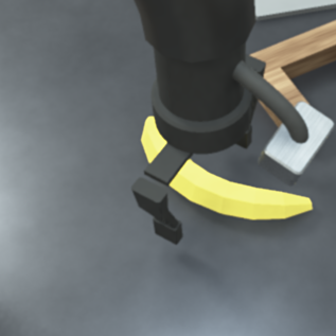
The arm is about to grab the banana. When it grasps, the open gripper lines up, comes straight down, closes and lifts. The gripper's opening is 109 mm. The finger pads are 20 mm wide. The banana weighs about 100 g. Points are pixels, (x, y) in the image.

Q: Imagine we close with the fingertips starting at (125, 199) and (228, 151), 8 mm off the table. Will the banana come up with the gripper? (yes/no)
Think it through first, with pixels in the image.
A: Way in: clear.
The fingers overlap it by 21 mm from their tips.
Width at the pads: 37 mm
Once gripped, the pads press on it about 5° from head-on.
Weight: about 100 g
Center of mass: (207, 180), 28 mm horizontally from the middle of where it's gripped
The pads can hold that.
Answer: yes
